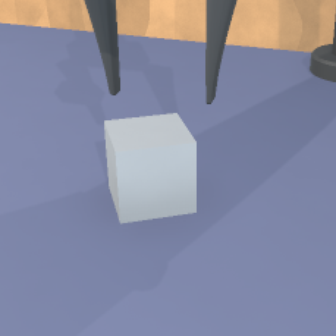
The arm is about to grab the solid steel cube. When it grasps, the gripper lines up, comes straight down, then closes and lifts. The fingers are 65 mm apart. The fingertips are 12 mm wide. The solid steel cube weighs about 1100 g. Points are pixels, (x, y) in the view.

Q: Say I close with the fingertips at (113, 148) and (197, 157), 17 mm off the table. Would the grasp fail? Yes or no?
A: Yes
